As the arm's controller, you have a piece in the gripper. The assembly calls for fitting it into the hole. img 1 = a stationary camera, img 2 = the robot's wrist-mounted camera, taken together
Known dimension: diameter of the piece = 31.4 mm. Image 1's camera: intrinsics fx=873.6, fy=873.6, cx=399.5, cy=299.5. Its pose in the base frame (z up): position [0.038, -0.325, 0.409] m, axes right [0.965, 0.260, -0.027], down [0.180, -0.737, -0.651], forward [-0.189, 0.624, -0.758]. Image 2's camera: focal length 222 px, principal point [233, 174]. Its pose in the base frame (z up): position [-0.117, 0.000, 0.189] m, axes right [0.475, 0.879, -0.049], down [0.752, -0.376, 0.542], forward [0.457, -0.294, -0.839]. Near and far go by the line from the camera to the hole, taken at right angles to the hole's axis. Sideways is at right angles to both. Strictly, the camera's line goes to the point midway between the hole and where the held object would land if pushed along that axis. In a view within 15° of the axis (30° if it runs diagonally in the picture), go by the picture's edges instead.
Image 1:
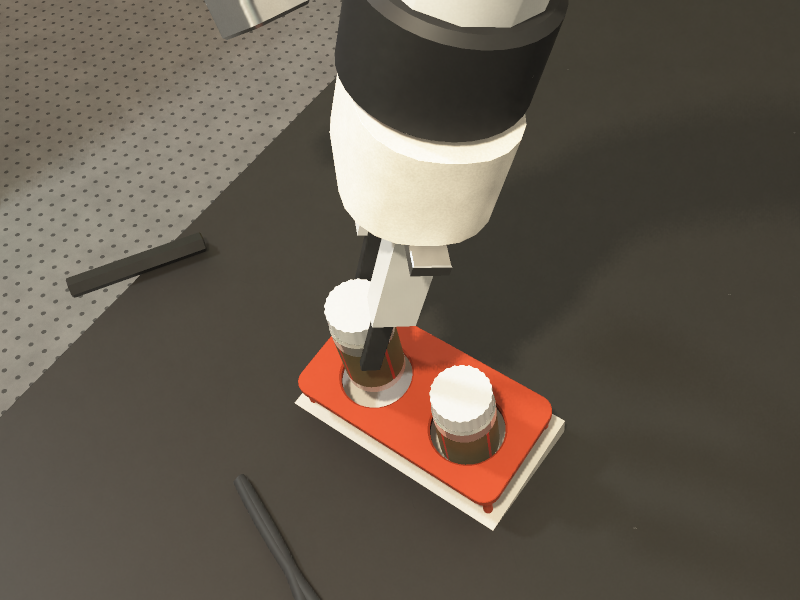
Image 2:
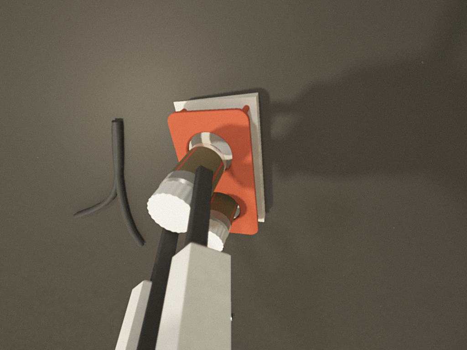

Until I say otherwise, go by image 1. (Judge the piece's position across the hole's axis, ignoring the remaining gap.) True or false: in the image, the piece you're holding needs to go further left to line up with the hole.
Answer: True

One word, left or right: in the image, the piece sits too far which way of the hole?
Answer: right

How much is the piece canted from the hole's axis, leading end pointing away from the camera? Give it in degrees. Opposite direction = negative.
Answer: 0

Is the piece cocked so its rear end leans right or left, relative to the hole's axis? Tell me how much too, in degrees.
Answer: 0°

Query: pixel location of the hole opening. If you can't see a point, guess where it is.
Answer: [376, 373]

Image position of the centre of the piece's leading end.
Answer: [376, 366]

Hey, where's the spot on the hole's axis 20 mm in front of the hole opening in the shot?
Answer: [370, 356]

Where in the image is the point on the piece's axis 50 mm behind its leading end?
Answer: [360, 319]

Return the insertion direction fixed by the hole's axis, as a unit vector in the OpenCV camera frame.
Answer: [0.14, 0.52, 0.84]

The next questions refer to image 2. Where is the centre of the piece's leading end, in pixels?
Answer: [207, 159]

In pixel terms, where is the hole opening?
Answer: [209, 154]

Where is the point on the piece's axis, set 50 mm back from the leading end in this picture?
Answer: [181, 199]

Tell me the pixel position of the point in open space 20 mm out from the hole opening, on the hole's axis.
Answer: [200, 167]

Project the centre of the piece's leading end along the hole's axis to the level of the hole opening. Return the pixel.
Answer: [210, 155]

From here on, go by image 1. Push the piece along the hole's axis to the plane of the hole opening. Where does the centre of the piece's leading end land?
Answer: [378, 372]
